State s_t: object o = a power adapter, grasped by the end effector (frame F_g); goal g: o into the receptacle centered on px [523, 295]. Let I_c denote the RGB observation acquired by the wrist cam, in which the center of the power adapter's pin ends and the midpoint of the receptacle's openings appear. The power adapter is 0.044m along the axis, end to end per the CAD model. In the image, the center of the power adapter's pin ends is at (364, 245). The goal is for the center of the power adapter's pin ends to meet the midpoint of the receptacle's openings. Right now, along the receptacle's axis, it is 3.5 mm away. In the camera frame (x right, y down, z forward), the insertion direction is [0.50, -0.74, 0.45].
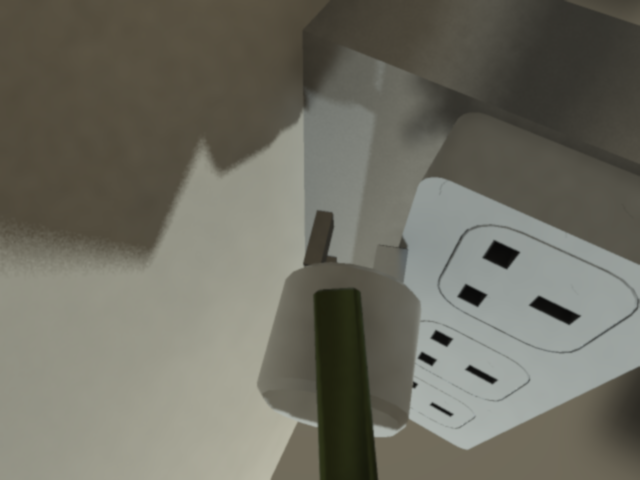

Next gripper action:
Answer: Swing the power adapter's rear end 18° left, pivoting on its leading end. Twist it 5° clockwise, as seen from its rear end. Shift the power adapter 39.8 mm right and 6.2 mm toward the camera. Then slide it straight in.
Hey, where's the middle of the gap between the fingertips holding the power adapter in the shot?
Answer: (339, 336)
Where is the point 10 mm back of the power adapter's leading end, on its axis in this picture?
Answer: (357, 278)
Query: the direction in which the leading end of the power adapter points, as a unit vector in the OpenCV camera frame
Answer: [0.21, -0.84, 0.49]
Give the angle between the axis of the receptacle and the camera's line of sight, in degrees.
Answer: 58°
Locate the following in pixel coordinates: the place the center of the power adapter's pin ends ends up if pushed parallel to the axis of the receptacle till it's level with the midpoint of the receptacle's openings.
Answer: (370, 235)
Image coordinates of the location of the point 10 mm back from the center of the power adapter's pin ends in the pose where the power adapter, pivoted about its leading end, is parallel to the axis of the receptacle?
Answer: (345, 274)
